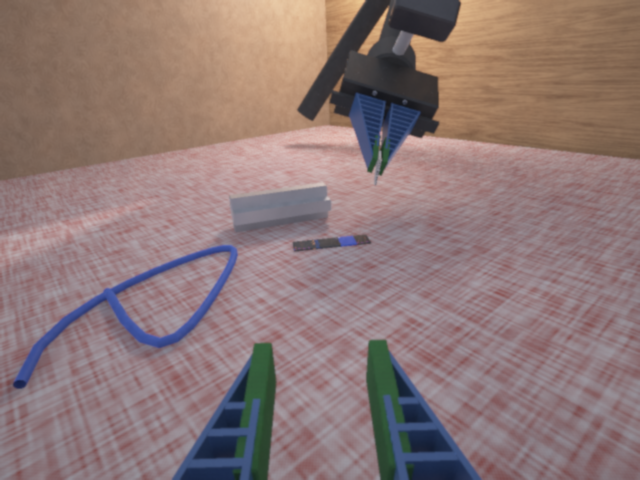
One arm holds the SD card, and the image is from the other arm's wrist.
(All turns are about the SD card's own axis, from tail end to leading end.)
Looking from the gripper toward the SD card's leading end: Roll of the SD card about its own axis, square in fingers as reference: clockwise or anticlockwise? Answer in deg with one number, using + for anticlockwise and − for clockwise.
-9
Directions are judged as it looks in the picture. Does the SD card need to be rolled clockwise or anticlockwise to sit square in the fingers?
clockwise
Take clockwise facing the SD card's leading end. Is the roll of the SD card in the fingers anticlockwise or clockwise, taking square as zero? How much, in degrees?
anticlockwise, 9°
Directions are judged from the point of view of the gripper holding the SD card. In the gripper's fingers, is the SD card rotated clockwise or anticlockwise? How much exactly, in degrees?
clockwise, 9°
